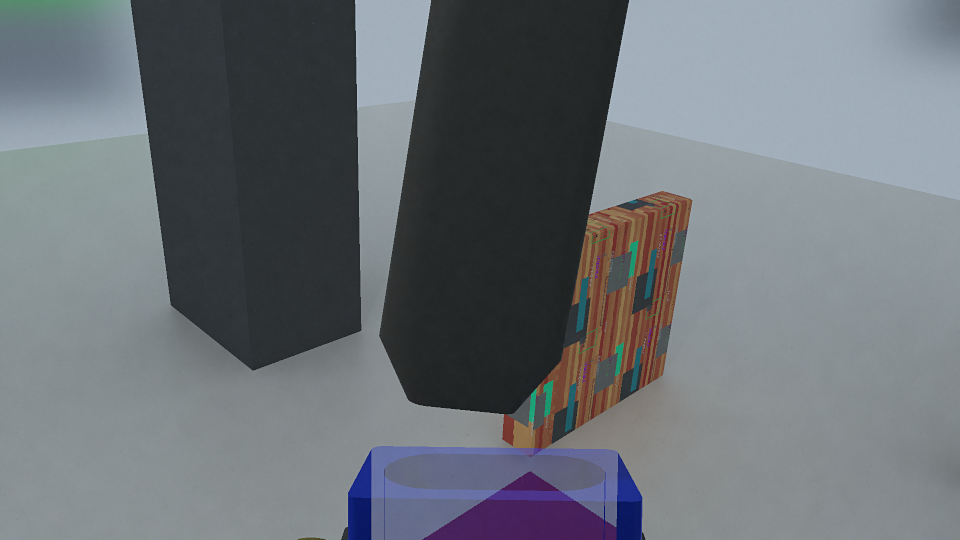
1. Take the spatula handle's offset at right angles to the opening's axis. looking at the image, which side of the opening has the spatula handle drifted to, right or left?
left

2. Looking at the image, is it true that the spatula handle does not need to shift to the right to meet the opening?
No

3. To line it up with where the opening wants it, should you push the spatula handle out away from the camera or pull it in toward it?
Push out

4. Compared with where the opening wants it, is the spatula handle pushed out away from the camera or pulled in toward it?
Pulled in

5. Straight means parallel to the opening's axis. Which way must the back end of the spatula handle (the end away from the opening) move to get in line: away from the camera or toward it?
Away from the camera

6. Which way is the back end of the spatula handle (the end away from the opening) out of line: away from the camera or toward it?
Toward it

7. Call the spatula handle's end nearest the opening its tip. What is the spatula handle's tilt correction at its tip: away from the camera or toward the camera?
The tip needs 3.6° toward the camera.

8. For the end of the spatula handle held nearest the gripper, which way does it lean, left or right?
right
